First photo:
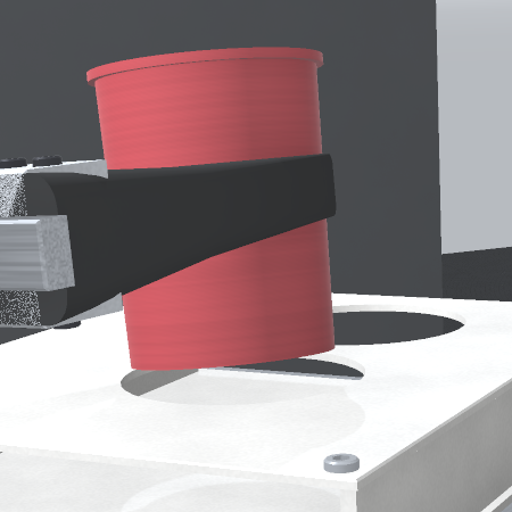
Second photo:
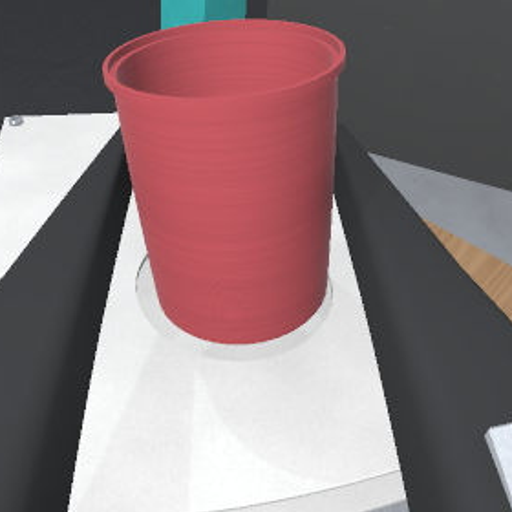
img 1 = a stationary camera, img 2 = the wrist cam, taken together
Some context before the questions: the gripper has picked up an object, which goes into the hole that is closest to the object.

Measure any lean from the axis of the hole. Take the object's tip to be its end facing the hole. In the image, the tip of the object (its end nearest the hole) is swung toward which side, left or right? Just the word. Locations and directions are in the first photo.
right
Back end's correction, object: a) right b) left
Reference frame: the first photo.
a
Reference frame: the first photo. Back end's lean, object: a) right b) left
b
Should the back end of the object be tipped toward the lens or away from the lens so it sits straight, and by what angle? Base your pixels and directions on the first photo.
Toward the lens, 8°
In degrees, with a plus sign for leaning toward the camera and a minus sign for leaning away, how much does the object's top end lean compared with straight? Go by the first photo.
-8°
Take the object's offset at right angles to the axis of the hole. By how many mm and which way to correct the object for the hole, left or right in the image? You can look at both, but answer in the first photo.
2.0 mm right
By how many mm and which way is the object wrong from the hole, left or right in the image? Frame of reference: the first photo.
2.0 mm left
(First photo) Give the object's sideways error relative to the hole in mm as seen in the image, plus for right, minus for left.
-2.0 mm
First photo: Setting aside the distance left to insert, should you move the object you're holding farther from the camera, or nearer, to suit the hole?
Farther
